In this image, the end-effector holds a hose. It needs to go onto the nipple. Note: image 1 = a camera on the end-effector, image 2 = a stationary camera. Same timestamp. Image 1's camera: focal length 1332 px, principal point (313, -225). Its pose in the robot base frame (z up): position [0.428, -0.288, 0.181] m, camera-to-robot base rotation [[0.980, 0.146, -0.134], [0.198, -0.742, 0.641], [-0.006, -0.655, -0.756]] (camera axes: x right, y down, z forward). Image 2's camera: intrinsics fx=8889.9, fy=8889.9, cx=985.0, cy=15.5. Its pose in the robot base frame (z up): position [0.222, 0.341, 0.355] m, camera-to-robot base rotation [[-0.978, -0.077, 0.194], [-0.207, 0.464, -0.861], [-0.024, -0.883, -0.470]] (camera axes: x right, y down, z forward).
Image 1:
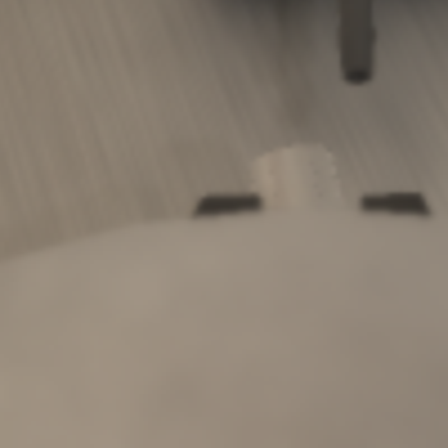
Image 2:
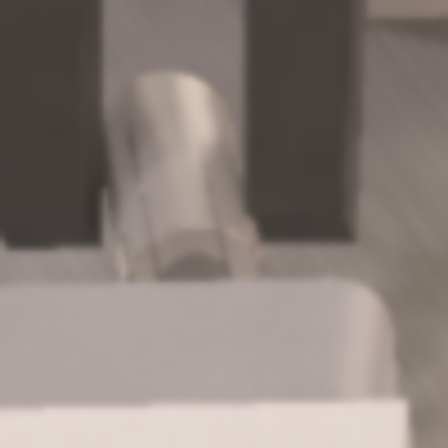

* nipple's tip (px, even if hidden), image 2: (64, 369)
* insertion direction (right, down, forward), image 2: [0.00, 0.47, -0.88]
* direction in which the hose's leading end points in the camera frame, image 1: [-0.19, -0.75, 0.64]

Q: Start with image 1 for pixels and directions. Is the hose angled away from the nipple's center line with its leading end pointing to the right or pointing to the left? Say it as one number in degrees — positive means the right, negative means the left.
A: -10

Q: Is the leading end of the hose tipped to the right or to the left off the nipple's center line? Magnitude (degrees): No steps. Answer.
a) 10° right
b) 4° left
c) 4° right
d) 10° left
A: d
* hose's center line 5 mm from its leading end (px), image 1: (297, 201)
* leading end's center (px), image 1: (290, 163)
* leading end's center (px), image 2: (195, 286)
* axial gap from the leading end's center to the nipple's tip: 12.0 mm
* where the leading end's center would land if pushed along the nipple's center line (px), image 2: (183, 365)
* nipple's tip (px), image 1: (357, 77)
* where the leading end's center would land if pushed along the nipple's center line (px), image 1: (290, 77)
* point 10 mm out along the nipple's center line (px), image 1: (360, 148)
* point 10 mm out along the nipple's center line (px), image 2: (76, 302)
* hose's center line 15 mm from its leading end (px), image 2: (175, 192)
